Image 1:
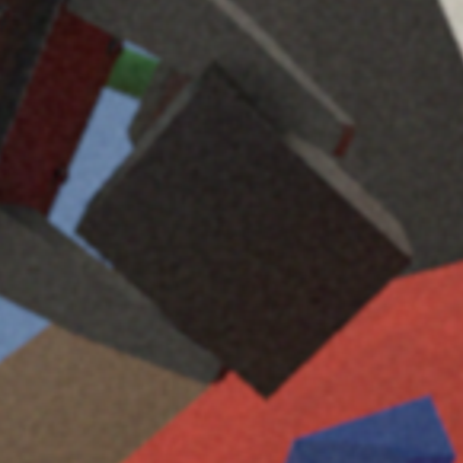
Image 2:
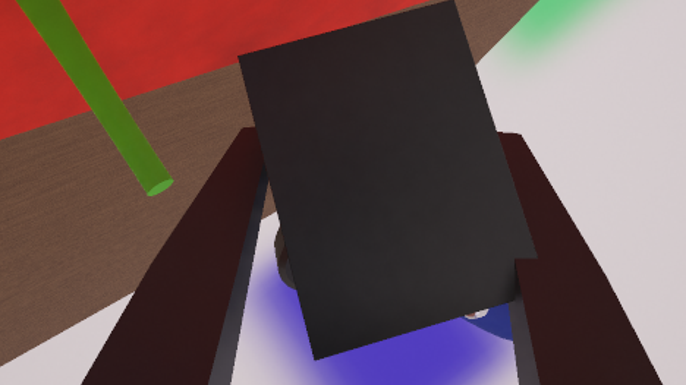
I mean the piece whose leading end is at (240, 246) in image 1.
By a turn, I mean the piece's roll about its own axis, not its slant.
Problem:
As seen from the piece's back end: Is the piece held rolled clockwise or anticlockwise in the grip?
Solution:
anticlockwise
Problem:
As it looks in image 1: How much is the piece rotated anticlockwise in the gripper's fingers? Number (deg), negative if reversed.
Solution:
-17
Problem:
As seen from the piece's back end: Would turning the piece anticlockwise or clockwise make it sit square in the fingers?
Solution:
clockwise
